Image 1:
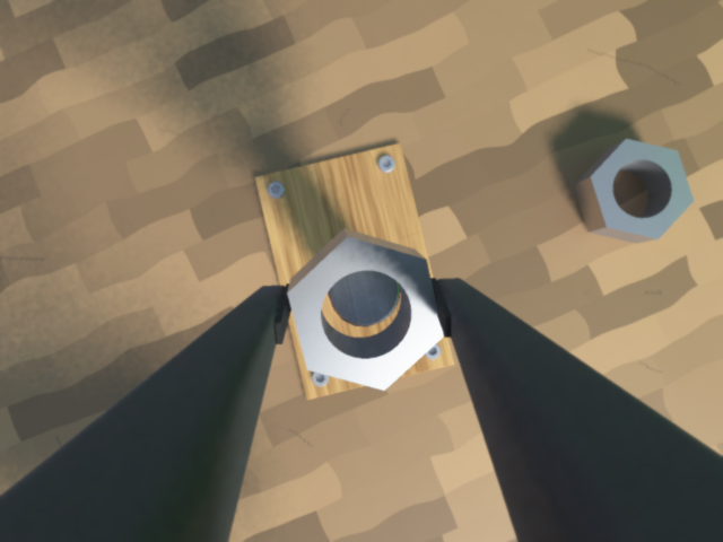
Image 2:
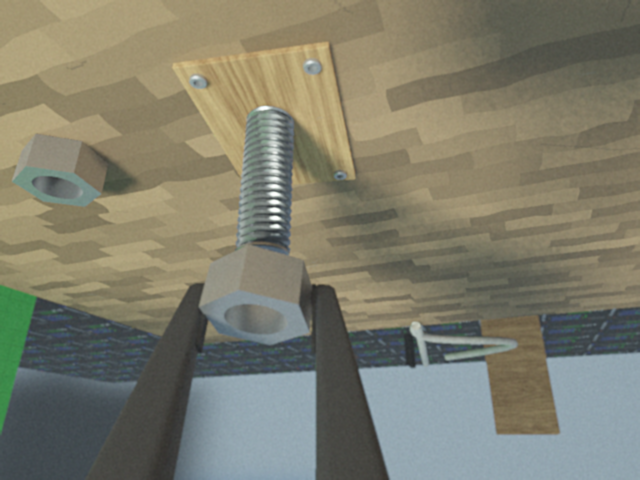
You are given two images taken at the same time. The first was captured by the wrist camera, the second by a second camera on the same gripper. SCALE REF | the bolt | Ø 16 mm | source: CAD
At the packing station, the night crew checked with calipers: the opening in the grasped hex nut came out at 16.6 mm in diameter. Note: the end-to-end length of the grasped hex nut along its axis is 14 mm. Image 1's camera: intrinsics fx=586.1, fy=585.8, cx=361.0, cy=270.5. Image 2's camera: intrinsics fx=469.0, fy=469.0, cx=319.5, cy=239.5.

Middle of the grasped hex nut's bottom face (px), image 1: (360, 298)
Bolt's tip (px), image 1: (364, 290)
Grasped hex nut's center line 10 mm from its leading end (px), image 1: (364, 310)
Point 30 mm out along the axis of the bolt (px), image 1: (364, 288)
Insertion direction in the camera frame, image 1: [0.00, 0.04, 1.00]
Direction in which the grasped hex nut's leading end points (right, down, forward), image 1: [-0.08, -0.18, 0.98]
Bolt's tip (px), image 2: (262, 256)
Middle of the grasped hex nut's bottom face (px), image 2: (263, 276)
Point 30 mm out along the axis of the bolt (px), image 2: (256, 363)
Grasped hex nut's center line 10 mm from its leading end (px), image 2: (257, 307)
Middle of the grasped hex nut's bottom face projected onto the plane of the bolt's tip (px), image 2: (264, 253)
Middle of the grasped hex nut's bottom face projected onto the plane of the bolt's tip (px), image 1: (360, 298)
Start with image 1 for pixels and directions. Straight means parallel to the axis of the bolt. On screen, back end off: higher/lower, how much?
Lower, 13°
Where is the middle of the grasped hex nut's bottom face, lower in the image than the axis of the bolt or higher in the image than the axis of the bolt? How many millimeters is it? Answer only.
1.7 mm lower
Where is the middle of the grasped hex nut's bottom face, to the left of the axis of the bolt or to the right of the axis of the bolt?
Left
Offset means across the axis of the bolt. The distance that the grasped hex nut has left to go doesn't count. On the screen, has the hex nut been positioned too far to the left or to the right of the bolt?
It has been positioned too far to the left.
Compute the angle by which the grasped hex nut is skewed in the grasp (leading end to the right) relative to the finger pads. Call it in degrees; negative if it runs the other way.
-4
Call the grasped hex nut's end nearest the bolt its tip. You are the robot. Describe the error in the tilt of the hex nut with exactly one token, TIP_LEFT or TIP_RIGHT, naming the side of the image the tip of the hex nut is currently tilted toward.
TIP_LEFT
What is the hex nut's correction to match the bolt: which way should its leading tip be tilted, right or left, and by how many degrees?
Right, 5 degrees
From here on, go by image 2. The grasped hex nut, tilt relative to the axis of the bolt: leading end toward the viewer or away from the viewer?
Away
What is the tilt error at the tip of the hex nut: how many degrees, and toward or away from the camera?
13° away from the camera
